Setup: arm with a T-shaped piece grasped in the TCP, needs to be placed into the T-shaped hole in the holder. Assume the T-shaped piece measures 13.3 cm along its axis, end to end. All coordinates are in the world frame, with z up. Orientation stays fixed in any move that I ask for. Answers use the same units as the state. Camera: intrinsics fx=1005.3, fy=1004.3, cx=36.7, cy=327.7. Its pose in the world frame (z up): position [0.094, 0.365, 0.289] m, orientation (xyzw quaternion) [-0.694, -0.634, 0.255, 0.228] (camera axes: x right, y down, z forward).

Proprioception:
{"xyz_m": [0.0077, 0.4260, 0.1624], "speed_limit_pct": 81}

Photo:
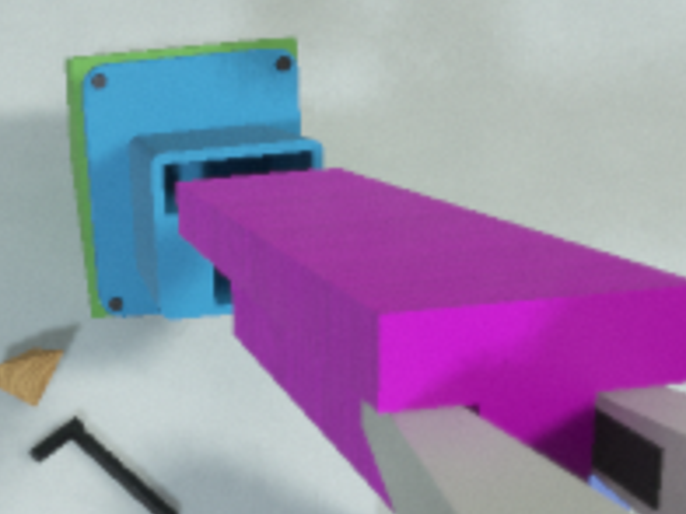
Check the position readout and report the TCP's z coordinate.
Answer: 0.1624
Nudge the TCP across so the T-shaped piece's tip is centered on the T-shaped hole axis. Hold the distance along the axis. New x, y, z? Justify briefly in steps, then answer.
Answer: Now at [0.0077, 0.4260, 0.1624]
Move by [0.0000, 0.0023, -0.0001]
x: 0.0077 + 0.0000 = 0.0077
y: 0.4260 + 0.0023 = 0.4283
z: 0.1624 - 0.0001 = 0.1623
So: [0.0077, 0.4283, 0.1623]
